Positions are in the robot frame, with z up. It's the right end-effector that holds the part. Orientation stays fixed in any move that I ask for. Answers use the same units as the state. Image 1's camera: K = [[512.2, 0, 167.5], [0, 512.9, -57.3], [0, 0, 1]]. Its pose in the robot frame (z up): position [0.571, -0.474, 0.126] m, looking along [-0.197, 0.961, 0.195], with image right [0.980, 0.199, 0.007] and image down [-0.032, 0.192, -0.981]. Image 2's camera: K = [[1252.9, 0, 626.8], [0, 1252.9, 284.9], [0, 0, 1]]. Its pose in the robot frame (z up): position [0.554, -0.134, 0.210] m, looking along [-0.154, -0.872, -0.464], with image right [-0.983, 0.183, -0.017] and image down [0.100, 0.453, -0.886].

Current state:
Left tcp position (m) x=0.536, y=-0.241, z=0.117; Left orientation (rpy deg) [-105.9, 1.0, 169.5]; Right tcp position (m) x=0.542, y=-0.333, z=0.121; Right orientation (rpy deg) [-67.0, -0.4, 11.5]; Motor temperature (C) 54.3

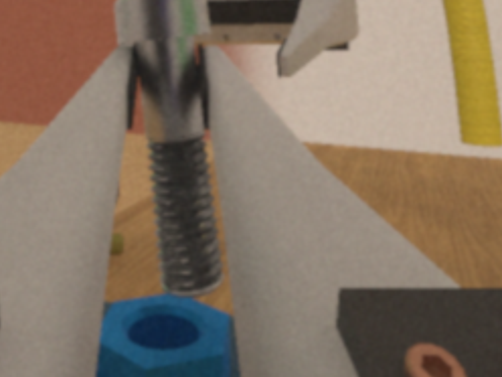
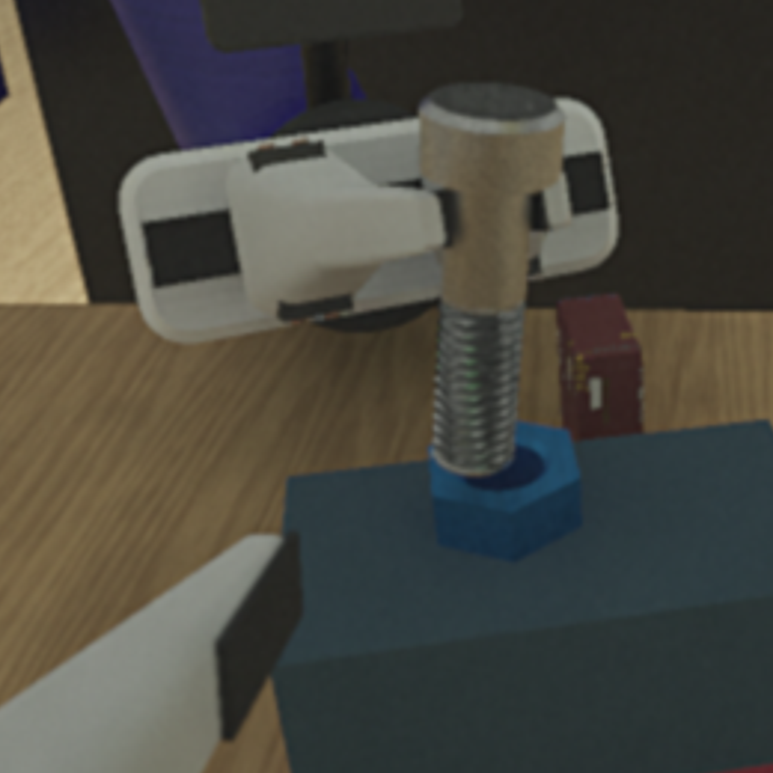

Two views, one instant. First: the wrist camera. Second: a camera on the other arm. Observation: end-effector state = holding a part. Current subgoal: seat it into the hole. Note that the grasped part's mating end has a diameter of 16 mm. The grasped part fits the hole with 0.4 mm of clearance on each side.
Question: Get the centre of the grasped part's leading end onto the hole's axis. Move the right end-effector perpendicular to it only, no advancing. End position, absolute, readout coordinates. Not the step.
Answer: x=0.536, y=-0.339, z=0.121

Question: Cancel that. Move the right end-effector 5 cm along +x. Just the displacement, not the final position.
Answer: x=0.050, y=0.000, z=0.000
